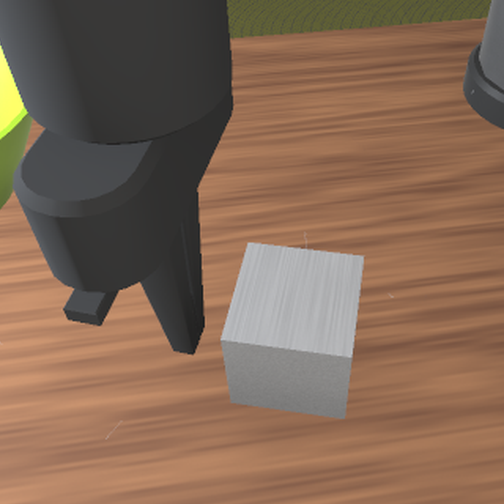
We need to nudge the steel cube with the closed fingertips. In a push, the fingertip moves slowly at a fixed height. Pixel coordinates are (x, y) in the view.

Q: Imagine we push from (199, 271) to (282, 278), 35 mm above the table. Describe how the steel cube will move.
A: It slides, and turns clockwise by about 20° (seen from above).
